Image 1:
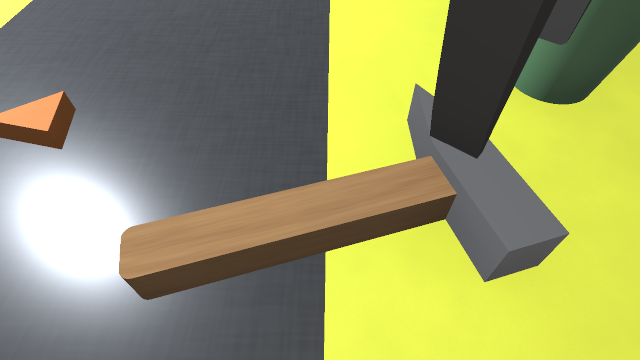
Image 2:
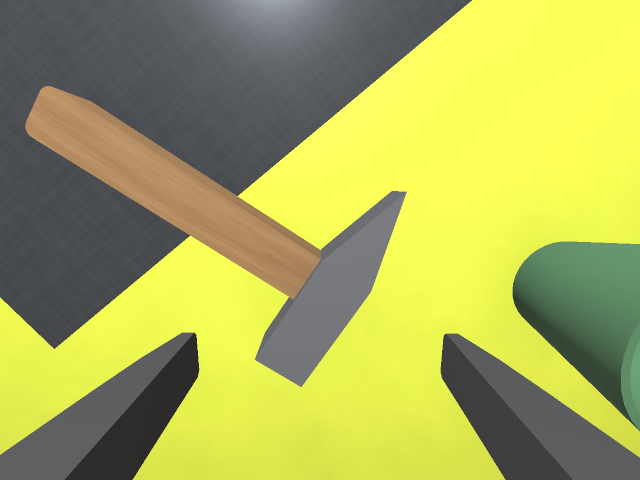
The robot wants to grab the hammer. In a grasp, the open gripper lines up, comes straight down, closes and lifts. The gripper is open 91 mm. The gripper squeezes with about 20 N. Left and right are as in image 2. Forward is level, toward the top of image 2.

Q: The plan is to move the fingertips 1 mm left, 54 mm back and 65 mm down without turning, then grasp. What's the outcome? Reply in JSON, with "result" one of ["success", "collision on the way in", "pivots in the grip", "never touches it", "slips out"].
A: {"result": "slips out"}

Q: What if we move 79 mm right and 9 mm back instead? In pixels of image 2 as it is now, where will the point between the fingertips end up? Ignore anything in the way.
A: (528, 375)

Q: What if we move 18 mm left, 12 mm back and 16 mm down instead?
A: (278, 356)

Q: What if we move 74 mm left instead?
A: (121, 353)

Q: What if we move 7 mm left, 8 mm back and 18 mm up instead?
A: (296, 410)

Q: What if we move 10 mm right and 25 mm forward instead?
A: (346, 288)

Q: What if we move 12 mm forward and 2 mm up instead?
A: (319, 326)

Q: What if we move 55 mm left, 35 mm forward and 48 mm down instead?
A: (214, 237)
